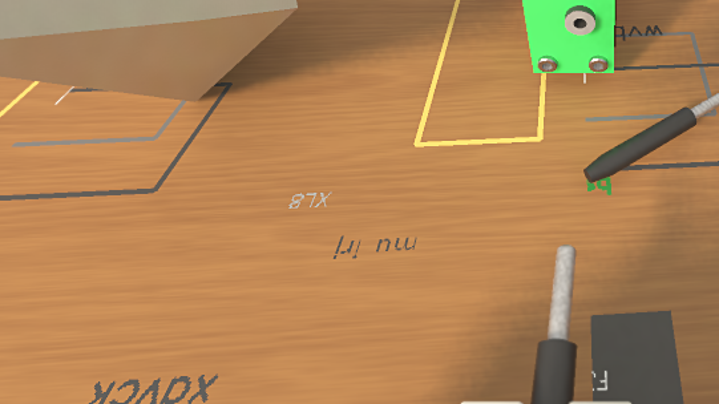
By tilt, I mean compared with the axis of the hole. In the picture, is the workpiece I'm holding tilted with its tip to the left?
No

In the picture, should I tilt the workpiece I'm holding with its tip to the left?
Yes
